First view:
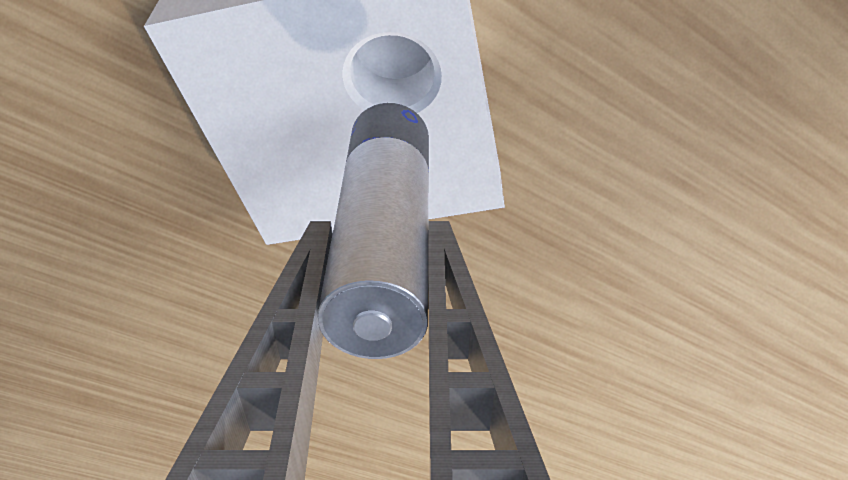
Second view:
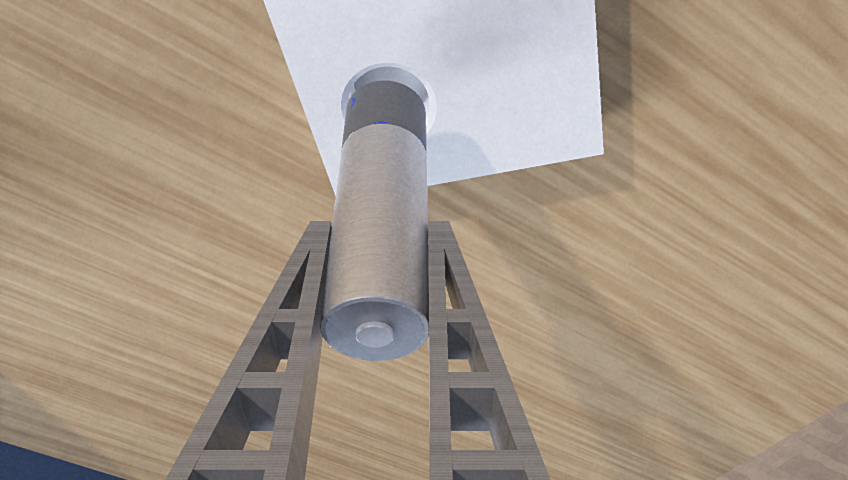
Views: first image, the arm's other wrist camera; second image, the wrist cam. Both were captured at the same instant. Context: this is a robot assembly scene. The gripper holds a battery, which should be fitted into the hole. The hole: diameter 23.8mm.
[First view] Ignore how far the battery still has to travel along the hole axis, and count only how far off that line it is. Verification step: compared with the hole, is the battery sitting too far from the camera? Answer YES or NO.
YES

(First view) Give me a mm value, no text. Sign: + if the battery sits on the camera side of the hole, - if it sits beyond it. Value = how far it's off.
-7.5

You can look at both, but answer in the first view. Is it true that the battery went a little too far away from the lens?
Yes

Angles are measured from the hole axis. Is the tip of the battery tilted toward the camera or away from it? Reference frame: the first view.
away

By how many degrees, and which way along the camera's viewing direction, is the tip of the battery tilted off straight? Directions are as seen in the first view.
7° away from the camera

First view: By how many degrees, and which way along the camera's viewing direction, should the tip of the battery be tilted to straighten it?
7° toward the camera
